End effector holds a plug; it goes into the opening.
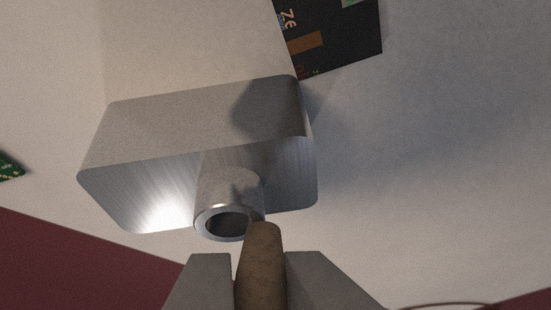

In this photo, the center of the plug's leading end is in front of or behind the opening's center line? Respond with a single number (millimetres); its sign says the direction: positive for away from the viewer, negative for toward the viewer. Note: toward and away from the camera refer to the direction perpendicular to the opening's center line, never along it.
+2.5

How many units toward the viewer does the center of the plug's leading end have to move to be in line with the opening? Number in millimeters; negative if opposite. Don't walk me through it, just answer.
+2.5

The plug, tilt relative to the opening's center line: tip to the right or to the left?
right
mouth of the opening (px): [229, 225]
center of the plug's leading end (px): [263, 231]
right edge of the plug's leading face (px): [280, 232]
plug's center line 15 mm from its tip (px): [260, 291]
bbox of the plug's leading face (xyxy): [246, 220, 280, 241]
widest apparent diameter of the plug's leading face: 35 px
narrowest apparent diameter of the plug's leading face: 20 px
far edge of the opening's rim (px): [231, 237]
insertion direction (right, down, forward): [-0.09, -0.72, 0.69]
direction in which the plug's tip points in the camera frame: [0.02, -0.66, 0.75]

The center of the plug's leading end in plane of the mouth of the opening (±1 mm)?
yes
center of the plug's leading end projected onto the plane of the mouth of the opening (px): [263, 228]
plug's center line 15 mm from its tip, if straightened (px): [268, 293]
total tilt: 8°
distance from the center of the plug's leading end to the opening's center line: 8.5 mm
